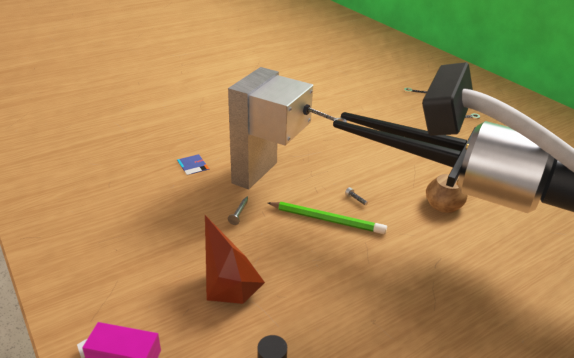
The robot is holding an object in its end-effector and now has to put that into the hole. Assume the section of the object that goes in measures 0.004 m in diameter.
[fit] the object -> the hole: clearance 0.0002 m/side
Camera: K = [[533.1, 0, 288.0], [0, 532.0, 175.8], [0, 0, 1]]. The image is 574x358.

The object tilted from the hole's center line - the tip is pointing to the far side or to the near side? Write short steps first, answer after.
If it were straight, the object would be seen about 68° from end-on
It's seen about 59° from end-on
Its tail end leans 68 - 59 = 9° to the near side, so its tip points to the far side
=> Far side
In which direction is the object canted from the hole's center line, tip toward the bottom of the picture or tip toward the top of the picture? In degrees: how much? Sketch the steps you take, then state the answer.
Tip at (308, 109)
30 mm back along its center line: (333, 119)
If it were straight, that would be at (336, 117)
The difference has a component of 2.7 px toward the bottom of the picture
At about 1.04 px/mm, that's 2.7 / 1.04 = 2.6 mm
Its tail end leans asin(2.6 / 30) = 5° that way, so its tip points toward the top of the picture
=> 5 degrees up
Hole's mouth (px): (308, 110)
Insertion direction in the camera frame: [-0.88, -0.30, 0.38]
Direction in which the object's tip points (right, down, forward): [-0.78, -0.38, 0.50]
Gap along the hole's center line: 0.4 mm
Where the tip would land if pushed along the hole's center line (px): (308, 109)
